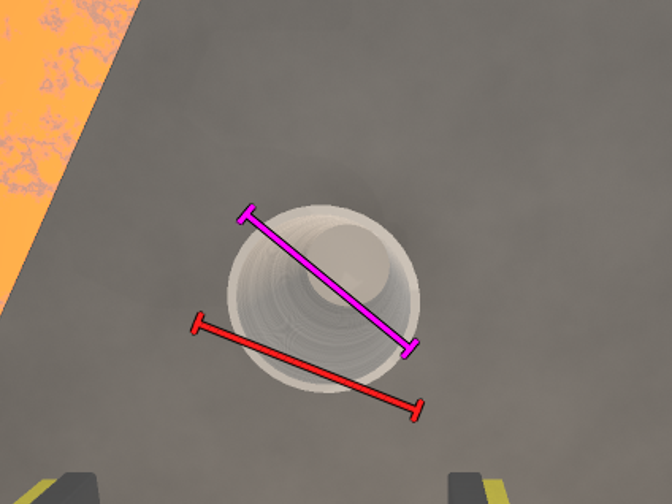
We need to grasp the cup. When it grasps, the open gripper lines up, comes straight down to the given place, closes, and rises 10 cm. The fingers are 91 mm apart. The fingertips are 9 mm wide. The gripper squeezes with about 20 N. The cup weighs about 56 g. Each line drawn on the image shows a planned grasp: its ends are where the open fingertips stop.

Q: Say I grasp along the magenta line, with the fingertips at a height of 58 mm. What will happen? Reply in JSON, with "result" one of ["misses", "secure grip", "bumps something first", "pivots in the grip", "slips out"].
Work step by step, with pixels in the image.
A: Open fingertips: (246, 214) and (409, 348)
Way in: clear.
The fingers overlap it by 23 mm from their tips.
Width at the pads: 74 mm
Once gripped, the pads press on it head-on.
Weight: about 56 g
Center of mass: (338, 279), 2 mm horizontally from the middle of where it's gripped
The pads can hold that.
Answer: {"result": "secure grip"}
